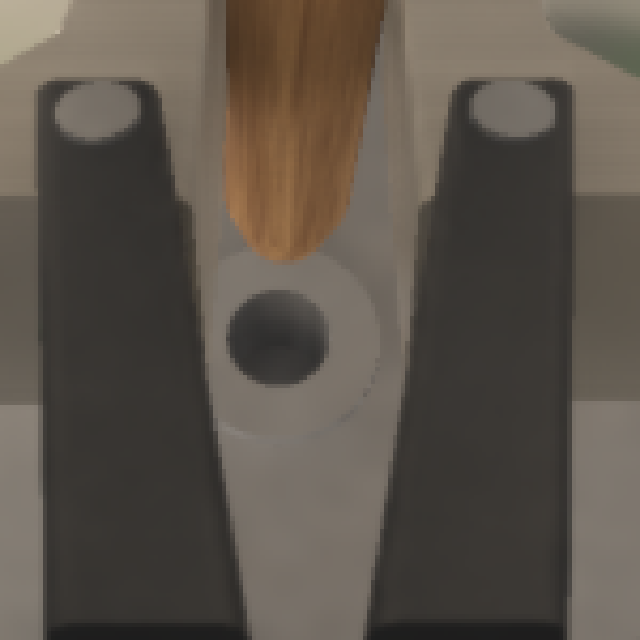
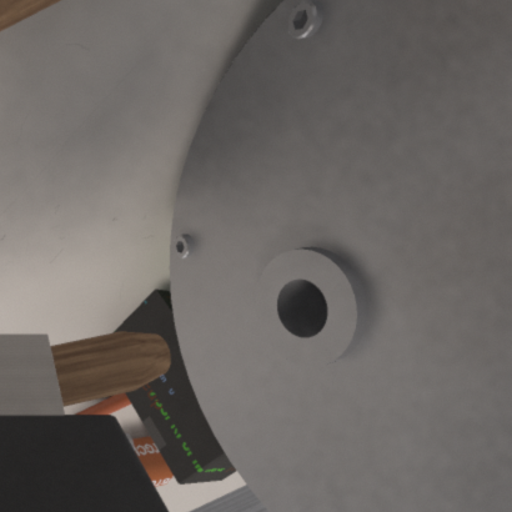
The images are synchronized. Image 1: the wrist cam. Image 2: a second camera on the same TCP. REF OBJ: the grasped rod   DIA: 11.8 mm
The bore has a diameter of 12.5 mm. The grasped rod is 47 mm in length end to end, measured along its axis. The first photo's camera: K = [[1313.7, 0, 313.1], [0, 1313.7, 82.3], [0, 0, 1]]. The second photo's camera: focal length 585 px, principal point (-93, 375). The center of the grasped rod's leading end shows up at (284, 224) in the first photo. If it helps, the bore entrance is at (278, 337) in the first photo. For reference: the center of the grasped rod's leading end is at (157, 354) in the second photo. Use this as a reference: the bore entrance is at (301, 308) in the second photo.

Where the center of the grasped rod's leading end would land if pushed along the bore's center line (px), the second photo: (310, 317)
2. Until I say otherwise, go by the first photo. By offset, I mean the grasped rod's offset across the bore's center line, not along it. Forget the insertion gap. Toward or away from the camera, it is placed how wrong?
Too much toward the camera
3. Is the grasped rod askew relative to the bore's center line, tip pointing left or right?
Left
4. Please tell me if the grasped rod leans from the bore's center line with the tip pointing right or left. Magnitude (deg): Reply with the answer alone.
Left, 2°
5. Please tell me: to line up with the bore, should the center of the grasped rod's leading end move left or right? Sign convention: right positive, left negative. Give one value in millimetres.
-0.3
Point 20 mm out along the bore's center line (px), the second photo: (217, 328)
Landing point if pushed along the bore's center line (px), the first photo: (280, 359)
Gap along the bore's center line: 35.6 mm
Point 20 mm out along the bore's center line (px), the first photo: (279, 266)
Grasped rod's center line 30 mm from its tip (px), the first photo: (300, 51)
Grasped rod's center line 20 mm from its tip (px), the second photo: (64, 374)
